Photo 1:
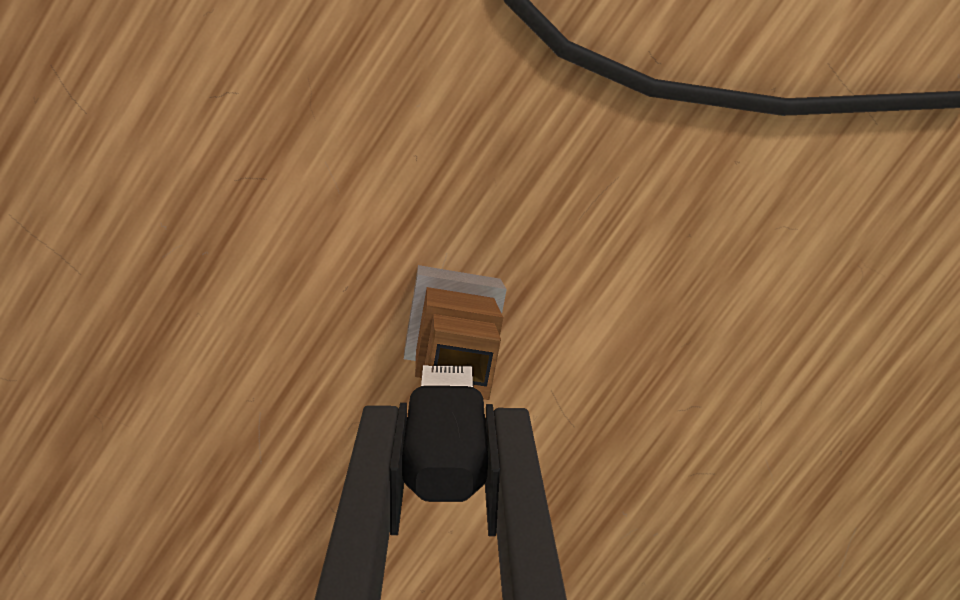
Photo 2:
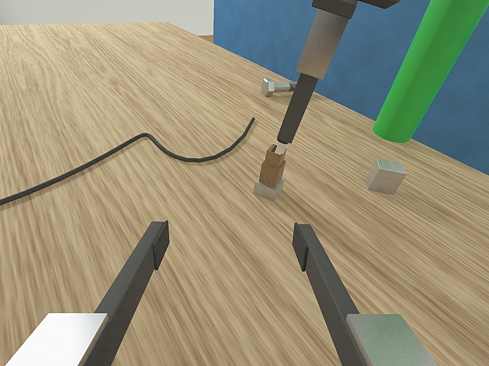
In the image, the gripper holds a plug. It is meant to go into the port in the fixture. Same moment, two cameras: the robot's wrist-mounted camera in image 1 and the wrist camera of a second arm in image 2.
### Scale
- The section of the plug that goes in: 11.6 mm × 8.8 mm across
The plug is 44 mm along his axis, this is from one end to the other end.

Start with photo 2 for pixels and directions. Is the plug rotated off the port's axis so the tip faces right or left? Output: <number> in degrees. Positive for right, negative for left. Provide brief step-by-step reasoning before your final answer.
Tip at (278, 151)
10 mm back along its center line: (281, 143)
If it were straight, that would be at (280, 142)
The difference has a component of 1.3 px right
At about 1.01 px/mm, that's 1.3 / 1.01 = 1.3 mm
Its rear end leans asin(1.3 / 10) = 7° that way, so its tip points left
Final answer: -7
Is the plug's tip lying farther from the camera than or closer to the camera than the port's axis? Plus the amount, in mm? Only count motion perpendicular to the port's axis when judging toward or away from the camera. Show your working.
Photo 2: tip at (278, 151), port at (276, 149)
Photo 1: tip at (447, 378), port at (462, 365)
Let g be the gap along the axis, d the offset away from photo 2's camera, and s the offset to the right in photo 2
s ≈ 2.4 mm
In photo 2 it looks -1.3 mm out along the axis: 0.85 g + 0.53 d = -1.3
In photo 1 it looks -4.1 mm across the axis (right is positive): 1.0 d - 0.06 s = -4.1
Solving: g = 0.9 mm, d = -4.0 mm
Final answer: 4.0 mm closer
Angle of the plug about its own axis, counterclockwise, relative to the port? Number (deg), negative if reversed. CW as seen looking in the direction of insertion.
9
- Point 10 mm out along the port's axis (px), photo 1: (464, 378)
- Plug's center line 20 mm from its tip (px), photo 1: (446, 419)
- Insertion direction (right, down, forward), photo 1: [-0.08, -0.21, 0.97]
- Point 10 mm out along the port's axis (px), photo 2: (278, 141)
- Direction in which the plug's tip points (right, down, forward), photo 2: [-0.21, 0.69, 0.70]
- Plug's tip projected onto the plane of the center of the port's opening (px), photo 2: (278, 151)
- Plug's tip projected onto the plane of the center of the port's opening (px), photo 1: (447, 376)
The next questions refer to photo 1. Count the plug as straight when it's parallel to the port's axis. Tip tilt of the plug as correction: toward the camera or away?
As correction, the tip should be tilted 7° away from the camera.
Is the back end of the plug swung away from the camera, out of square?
Yes
